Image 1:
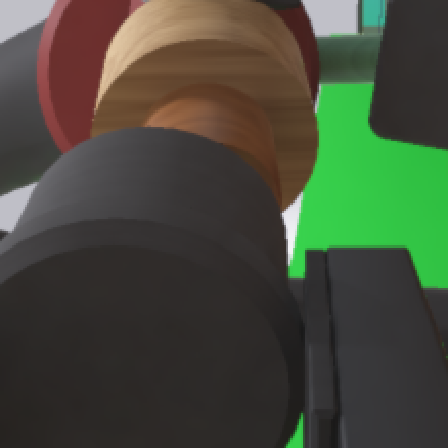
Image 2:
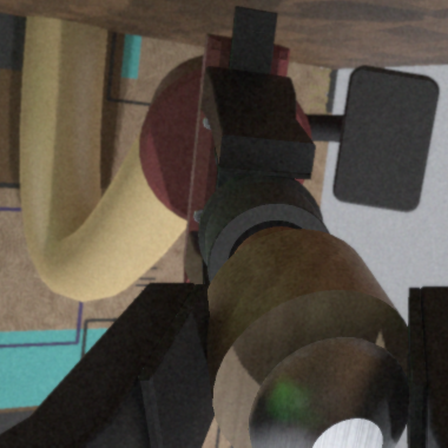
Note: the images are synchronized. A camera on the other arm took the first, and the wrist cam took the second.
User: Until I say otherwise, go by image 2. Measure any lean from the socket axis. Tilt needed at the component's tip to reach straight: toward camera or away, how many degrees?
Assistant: Away, 5°
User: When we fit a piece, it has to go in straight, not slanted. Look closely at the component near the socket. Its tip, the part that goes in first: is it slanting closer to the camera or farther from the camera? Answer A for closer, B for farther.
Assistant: A
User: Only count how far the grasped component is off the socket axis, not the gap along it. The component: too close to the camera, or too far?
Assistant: Too close
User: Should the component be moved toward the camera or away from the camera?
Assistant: away from the camera
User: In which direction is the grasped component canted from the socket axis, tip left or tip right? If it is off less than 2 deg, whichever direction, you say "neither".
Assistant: neither
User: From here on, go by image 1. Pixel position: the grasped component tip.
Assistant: [207, 206]
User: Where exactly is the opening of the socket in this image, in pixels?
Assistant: [155, 247]
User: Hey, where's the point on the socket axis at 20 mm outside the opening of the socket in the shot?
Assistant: [173, 165]
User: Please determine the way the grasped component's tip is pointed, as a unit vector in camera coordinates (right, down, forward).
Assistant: [0.08, 0.38, -0.92]
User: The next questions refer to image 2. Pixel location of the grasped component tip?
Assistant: [274, 265]
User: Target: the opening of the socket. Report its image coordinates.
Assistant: [273, 262]
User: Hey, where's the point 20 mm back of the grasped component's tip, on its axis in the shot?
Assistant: [295, 319]
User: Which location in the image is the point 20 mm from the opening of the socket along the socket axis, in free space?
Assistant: [287, 302]
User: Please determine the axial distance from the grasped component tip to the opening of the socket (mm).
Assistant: 13.2 mm
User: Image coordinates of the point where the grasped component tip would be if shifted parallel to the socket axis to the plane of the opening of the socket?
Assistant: [266, 242]
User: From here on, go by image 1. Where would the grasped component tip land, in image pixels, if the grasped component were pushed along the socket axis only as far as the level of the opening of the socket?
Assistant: [199, 264]
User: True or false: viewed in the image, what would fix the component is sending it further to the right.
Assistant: False
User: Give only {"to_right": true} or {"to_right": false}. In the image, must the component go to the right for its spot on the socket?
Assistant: {"to_right": false}
